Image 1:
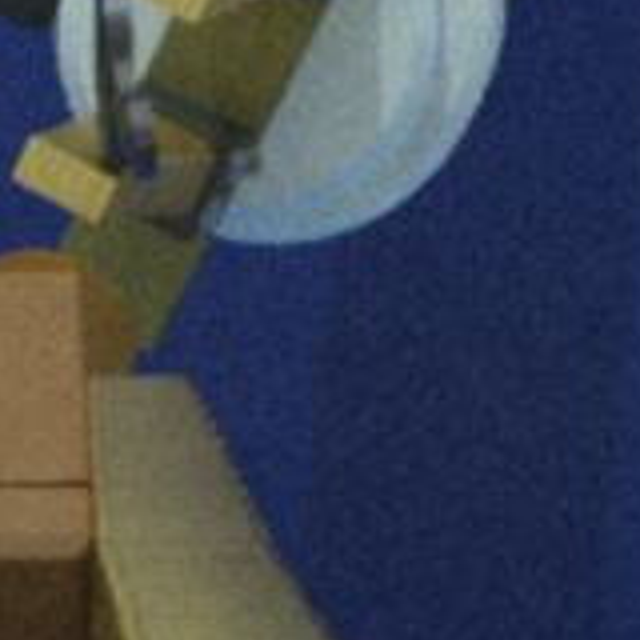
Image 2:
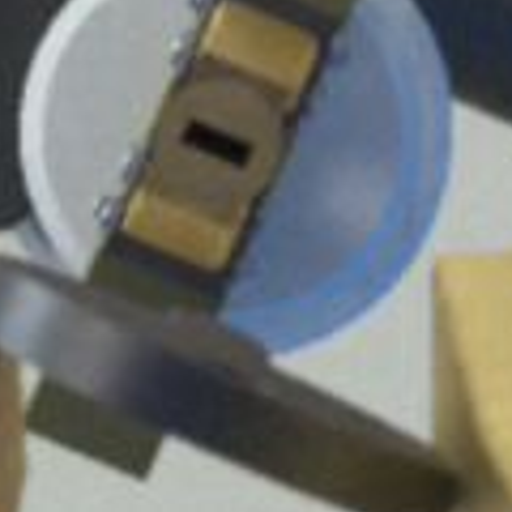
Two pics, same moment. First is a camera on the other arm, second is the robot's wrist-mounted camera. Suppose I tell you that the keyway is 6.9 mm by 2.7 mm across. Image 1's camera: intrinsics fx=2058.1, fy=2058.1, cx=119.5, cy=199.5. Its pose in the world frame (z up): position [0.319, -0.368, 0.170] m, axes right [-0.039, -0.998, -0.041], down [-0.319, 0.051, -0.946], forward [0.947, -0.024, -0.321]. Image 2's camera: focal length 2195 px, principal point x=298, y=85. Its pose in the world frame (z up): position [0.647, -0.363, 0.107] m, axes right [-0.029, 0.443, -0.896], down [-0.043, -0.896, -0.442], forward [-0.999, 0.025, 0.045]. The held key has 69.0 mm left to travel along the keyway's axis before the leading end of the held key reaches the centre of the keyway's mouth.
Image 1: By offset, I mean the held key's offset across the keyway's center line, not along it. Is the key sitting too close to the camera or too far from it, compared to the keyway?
Too far

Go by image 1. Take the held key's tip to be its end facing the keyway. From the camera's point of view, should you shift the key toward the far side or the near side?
The near side

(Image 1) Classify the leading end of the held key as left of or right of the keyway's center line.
Right

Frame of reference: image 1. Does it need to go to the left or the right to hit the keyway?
left

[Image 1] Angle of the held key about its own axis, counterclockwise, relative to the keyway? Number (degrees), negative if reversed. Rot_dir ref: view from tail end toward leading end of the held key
-1

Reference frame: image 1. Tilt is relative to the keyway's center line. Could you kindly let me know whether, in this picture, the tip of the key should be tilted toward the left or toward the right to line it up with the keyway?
The tip should be tilted toward the left.

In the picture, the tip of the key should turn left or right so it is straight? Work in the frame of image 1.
left

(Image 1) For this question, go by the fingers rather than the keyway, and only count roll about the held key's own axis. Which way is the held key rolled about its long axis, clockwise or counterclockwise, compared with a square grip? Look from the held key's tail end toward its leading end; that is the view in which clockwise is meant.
Clockwise
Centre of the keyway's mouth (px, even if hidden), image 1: x=34, y=346
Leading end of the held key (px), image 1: x=148, y=154
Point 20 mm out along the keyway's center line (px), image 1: x=35, y=254
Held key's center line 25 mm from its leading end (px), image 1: x=126, y=99
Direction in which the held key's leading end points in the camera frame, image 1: [0.08, 0.26, -0.96]
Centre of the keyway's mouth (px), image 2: x=217, y=143
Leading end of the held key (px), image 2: x=210, y=333
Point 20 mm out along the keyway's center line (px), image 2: x=215, y=146
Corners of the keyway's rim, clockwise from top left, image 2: x=189, y=116, x=255, y=145, x=244, y=170, x=178, y=141
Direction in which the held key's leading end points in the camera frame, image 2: [-0.05, 0.05, 1.00]
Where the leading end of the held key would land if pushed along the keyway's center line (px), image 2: x=218, y=262
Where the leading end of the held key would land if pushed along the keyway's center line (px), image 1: x=203, y=416
